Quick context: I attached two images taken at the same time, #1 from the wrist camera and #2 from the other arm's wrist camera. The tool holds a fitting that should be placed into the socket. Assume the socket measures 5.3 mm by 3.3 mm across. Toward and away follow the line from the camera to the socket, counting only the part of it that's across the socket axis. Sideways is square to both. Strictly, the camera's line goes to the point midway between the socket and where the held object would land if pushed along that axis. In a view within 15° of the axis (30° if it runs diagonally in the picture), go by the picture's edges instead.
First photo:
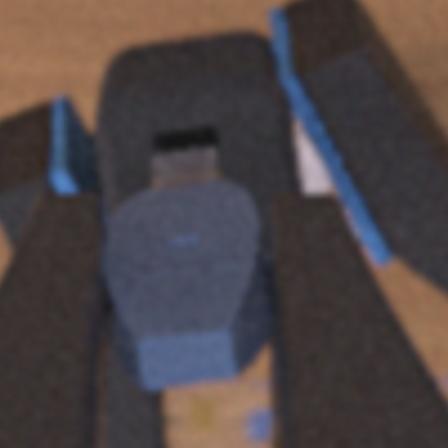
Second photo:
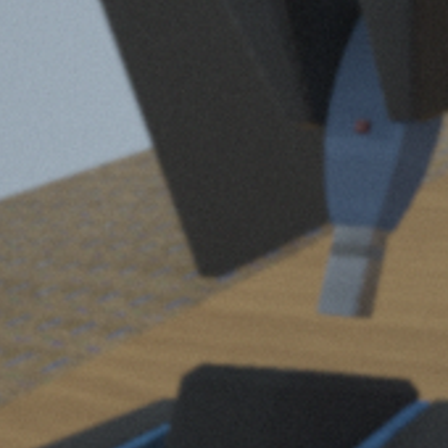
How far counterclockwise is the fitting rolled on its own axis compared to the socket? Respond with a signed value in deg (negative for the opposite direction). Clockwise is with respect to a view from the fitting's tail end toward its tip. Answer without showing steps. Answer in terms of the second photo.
0
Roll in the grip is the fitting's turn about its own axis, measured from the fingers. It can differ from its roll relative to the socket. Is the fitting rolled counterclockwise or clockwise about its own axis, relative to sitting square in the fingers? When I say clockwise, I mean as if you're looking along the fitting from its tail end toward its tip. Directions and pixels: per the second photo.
counterclockwise
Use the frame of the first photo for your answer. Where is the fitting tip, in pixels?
[187, 169]
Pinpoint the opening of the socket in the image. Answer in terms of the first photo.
[187, 148]
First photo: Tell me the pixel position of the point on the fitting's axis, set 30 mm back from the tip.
[187, 304]
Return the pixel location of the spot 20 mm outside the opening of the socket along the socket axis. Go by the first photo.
[185, 226]
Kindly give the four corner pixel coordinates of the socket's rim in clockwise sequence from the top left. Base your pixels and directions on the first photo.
[151, 133], [217, 124], [223, 163], [158, 171]
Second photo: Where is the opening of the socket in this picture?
[332, 372]
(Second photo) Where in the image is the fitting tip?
[344, 316]
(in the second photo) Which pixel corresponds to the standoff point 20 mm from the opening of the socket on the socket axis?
[371, 187]
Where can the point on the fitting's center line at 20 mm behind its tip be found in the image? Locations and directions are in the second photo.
[382, 137]
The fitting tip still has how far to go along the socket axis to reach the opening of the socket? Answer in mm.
6 mm
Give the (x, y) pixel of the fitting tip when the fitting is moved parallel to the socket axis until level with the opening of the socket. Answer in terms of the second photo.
[332, 372]
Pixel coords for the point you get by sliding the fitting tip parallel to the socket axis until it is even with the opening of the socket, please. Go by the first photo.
[187, 148]
